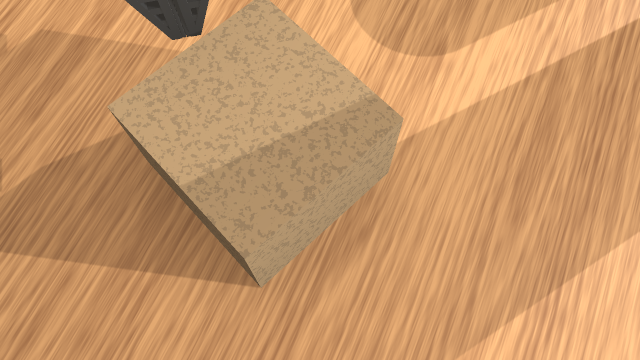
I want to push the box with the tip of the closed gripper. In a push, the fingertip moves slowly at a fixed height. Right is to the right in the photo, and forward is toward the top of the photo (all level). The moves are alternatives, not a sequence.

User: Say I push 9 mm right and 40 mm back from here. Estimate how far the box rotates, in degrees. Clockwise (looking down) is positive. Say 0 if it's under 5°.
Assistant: -17

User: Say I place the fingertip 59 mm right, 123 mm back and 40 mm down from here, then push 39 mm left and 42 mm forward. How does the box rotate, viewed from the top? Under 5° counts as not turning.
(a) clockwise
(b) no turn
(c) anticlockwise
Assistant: a

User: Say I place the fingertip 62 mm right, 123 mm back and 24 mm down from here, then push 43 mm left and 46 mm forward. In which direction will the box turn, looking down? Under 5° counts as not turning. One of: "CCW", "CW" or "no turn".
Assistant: CW

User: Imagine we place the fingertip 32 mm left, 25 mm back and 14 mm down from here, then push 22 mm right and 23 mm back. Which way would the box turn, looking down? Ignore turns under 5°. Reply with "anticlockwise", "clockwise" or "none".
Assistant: anticlockwise

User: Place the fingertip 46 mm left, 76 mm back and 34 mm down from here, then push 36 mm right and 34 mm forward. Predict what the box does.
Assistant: It slides, and turns clockwise by about 25° (seen from above).

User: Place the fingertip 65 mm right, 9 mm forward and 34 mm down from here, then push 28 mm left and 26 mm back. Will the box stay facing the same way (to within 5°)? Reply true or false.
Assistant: false

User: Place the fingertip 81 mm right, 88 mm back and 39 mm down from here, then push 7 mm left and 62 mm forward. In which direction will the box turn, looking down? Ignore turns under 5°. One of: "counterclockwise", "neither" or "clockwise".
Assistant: counterclockwise

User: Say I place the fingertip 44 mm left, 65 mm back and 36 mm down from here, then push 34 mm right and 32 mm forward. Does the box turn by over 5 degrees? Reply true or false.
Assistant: true

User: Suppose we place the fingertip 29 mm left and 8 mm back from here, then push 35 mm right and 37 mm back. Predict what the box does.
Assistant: It slides, and turns counterclockwise by about 15° (seen from above).
